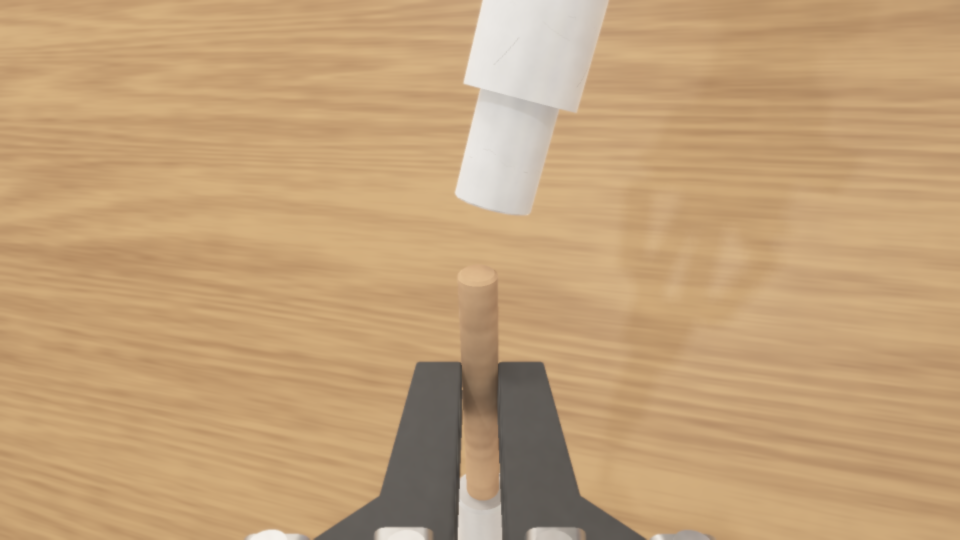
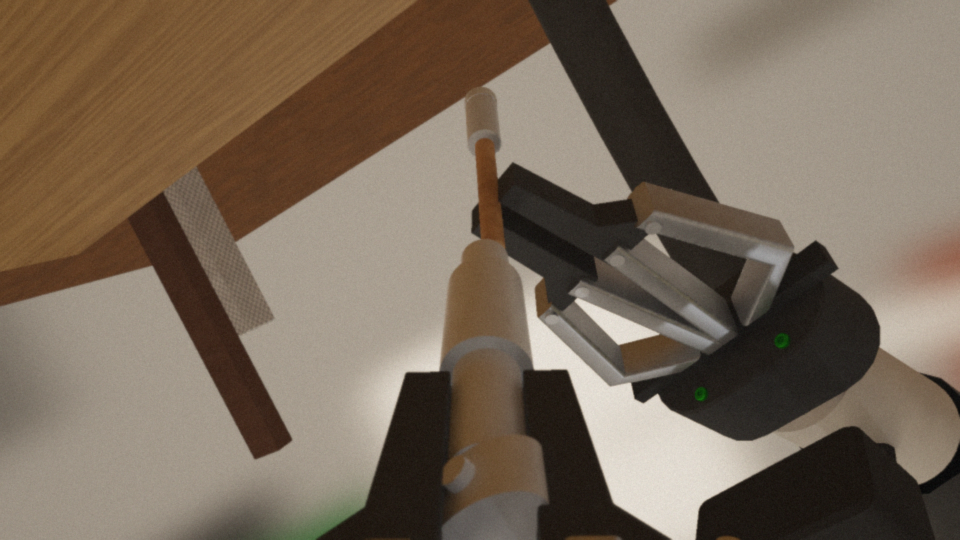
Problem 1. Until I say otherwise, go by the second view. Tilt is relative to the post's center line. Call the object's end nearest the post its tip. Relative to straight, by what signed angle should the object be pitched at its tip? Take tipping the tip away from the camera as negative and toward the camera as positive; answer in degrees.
+20°
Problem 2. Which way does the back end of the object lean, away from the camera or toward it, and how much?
Toward the camera, 20 degrees.
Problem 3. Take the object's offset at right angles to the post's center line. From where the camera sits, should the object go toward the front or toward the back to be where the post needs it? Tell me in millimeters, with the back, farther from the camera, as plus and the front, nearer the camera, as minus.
+5 mm
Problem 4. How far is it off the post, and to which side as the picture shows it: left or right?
3 mm to the left
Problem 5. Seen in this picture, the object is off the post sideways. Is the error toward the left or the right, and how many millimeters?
Toward the left, 3 mm
